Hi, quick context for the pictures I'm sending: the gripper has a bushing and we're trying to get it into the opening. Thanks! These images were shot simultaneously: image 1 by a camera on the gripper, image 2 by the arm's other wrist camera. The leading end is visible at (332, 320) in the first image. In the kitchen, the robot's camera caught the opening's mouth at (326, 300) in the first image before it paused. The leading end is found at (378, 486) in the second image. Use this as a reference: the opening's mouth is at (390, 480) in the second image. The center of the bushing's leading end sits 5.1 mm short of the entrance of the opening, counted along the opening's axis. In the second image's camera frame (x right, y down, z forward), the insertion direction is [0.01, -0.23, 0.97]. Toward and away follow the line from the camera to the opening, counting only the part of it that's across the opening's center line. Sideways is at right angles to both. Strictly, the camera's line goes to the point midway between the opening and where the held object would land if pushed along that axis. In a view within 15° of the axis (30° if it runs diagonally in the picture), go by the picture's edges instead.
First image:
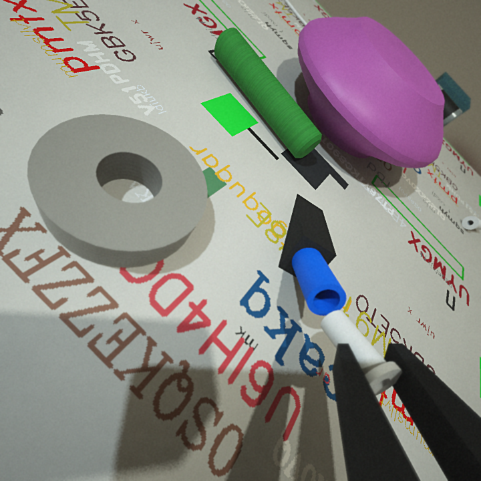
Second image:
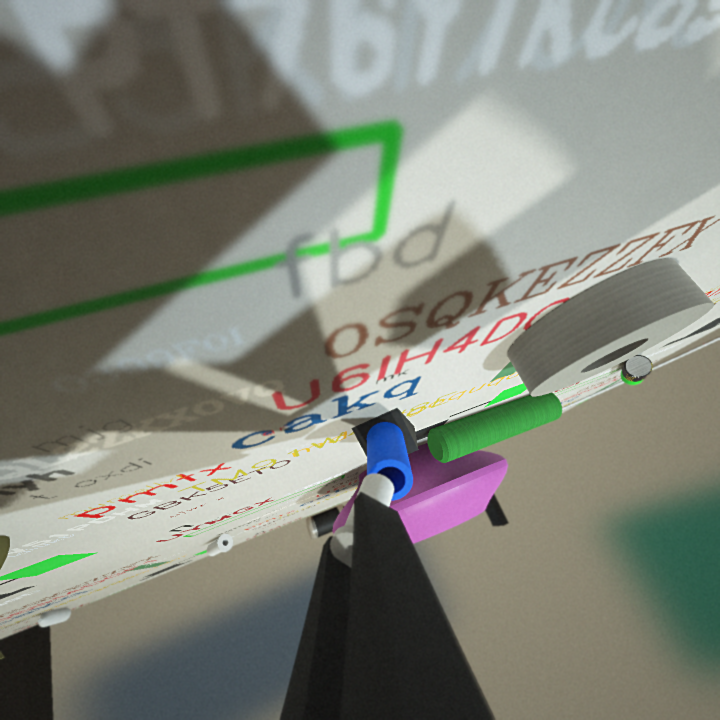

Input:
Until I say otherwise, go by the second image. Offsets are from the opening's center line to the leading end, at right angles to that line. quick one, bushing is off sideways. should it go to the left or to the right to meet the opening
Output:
to the right

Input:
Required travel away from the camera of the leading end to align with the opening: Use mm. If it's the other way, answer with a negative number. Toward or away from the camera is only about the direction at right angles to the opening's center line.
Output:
+1.7

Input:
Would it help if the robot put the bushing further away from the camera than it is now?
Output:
Yes

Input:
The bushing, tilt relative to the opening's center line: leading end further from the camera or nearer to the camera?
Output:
Nearer

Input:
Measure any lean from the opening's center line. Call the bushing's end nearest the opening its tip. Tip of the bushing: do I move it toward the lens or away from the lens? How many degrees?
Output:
Away from the lens, 9.8°

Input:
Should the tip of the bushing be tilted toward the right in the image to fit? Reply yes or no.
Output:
no
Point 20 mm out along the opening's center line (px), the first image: (351, 349)
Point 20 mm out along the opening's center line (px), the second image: (396, 528)
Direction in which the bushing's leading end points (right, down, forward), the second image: [0.29, -0.41, 0.87]
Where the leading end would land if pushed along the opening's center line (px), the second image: (377, 476)
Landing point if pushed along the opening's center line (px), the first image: (327, 309)

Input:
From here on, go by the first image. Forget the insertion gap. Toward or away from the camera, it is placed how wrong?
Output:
Too far away from the camera

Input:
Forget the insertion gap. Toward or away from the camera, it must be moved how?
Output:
Toward the camera
